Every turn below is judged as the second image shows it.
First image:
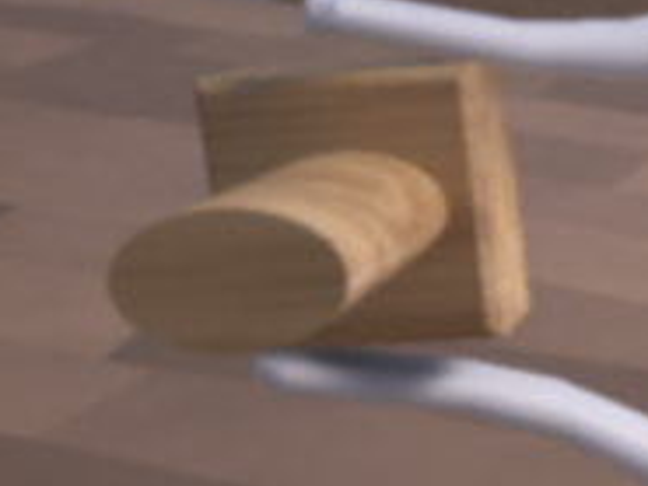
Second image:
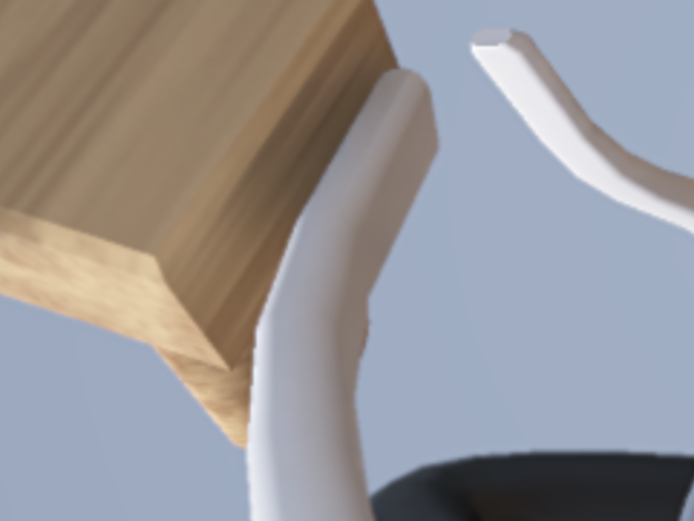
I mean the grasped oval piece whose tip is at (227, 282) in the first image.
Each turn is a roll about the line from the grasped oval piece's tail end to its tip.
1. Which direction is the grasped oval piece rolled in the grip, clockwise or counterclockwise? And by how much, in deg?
16° clockwise
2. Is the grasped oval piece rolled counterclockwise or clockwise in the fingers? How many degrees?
16° clockwise
